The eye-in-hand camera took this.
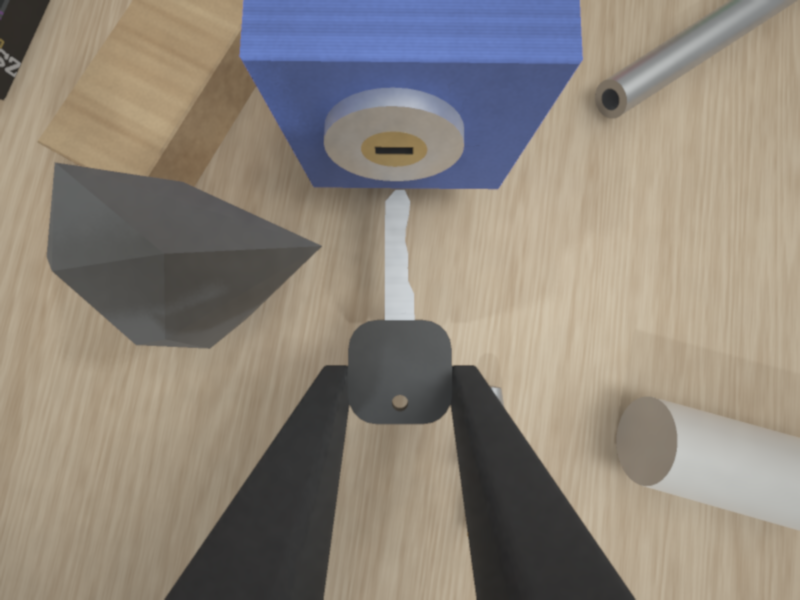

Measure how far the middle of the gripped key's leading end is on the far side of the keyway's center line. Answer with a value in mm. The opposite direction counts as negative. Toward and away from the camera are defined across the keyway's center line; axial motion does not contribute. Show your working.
Tip at (399,191), keyway at (394,150)
Gap along the axis ≈ 0.3 mm
Pushed straight in, it lands at (400,190)
Its miss has a component of 39.5 px farther from the camera
Scale that way ≈ 2.03 px/mm
Offset = 39.5 / 2.03 = 19.5 mm
So: 19.5
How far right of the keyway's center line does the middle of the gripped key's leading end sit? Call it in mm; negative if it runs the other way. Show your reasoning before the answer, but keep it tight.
Tip at (399,191), keyway at (394,150)
Gap along the axis ≈ 0.3 mm
Pushed straight in, it lands at (400,190)
Its miss has a component of 6.2 px right
Scale that way ≈ 4.37 px/mm
Offset = 6.2 / 4.37 = 1.4 mm
So: 1.4
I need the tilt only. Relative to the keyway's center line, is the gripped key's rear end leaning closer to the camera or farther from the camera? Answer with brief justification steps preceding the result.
Tip at (399,191)
50 mm back along its center line: (399,388)
If it were straight, that would be at (397,391)
The difference has a component of 2.3 px farther from the camera
At about 0.56 px/mm, that's 2.3 / 0.56 = 4.1 mm
Its rear end leans asin(4.1 / 50) = 5° that way, so its tip points closer to the camera
So: farther
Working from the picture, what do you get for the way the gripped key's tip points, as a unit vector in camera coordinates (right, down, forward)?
[0.00, -1.00, 0.03]
